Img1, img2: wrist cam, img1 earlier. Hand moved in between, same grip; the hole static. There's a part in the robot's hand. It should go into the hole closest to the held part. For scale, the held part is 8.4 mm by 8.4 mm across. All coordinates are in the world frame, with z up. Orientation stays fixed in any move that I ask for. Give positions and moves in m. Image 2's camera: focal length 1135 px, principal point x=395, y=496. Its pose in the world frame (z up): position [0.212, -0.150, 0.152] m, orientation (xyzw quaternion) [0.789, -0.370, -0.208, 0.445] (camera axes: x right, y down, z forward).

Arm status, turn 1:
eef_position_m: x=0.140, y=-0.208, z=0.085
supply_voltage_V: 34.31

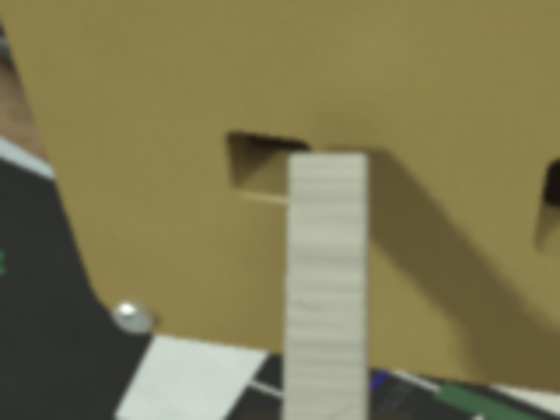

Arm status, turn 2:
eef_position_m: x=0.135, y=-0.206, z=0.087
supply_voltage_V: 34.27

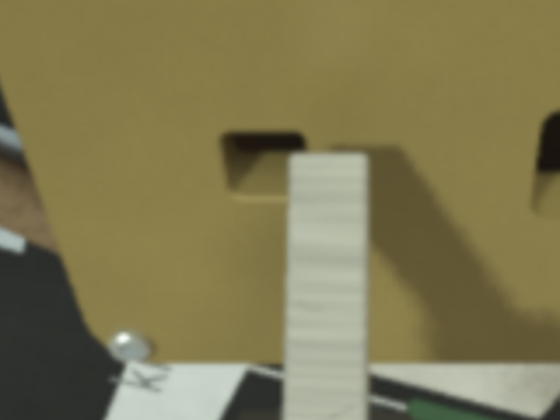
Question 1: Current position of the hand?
x=0.135, y=-0.206, z=0.087
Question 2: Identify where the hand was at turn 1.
x=0.140, y=-0.208, z=0.085
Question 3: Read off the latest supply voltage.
34.27 V
